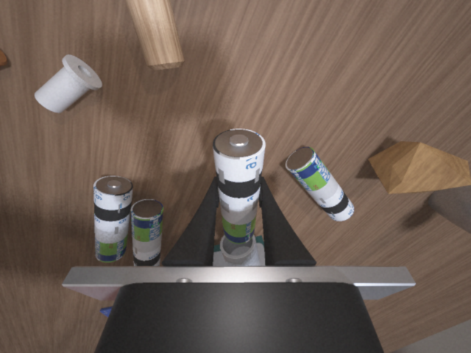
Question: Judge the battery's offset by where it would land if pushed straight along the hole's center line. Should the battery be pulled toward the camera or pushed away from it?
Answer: pulled

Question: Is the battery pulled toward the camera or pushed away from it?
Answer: pushed

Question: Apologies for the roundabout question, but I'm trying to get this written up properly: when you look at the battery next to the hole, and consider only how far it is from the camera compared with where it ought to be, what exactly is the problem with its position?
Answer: It's too far from the camera

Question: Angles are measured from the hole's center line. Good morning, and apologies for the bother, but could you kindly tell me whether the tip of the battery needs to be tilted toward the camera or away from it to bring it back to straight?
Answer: Toward

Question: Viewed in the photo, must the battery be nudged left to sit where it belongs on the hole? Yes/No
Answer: Yes

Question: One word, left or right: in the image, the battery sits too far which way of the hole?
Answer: right

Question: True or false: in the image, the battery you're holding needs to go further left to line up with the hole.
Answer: True

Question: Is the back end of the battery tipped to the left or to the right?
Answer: right

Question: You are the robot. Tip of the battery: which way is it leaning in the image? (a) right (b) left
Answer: b
